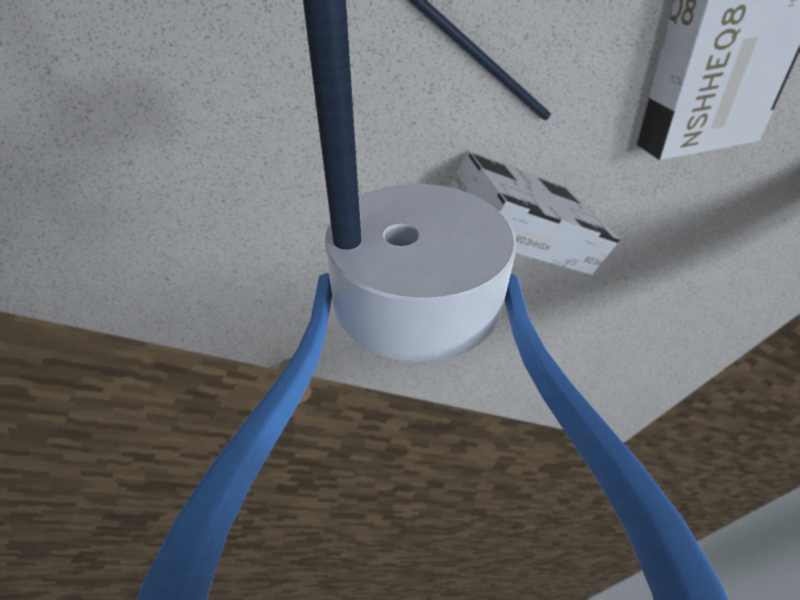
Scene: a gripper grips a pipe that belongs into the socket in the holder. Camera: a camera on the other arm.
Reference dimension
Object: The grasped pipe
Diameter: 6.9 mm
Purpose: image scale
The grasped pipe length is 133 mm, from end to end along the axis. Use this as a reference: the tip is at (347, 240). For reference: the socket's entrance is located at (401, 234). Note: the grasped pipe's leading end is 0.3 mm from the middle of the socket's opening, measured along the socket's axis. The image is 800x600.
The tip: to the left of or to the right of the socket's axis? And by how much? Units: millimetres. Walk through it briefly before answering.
Tip at (347, 240), socket at (401, 234)
Gap along the axis ≈ 0.3 mm
Pushed straight in, it lands at (347, 241)
Its miss has a component of 54.1 px to the left
Scale that way ≈ 4.1 px/mm
Offset = 54.1 / 4.1 = 13.2 mm
Final answer: left, 13.2 mm

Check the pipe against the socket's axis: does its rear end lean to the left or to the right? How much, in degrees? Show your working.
Tip at (347, 240)
30 mm back along its center line: (335, 120)
If it were straight, that would be at (334, 116)
The difference has a component of 1.2 px to the right
At about 5.2 px/mm, that's 1.2 / 5.2 = 0.2 mm
Its rear end leans asin(0.2 / 30) = 0° that way
Final answer: 0°

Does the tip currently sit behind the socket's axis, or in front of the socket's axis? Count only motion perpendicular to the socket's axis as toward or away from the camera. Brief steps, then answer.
Tip at (347, 240), socket at (401, 234)
Gap along the axis ≈ 0.3 mm
Pushed straight in, it lands at (347, 241)
Its miss has a component of 4.7 px toward the viewer
Scale that way ≈ 2.49 px/mm
Offset = 4.7 / 2.49 = 1.9 mm
Final answer: in front

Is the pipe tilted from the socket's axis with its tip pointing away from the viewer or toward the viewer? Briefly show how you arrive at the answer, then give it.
Tip at (347, 240)
30 mm back along its center line: (335, 120)
If it were straight, that would be at (334, 116)
The difference has a component of 3.4 px toward the viewer
At about 2.19 px/mm, that's 3.4 / 2.19 = 1.6 mm
Its rear end leans asin(1.6 / 30) = 3° that way, so its tip points away from the viewer
Final answer: away

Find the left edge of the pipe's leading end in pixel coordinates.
(333, 240)

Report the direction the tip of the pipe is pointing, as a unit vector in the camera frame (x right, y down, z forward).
[-0.01, 0.67, 0.74]

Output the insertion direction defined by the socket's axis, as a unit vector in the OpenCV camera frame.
[0.00, 0.71, 0.71]
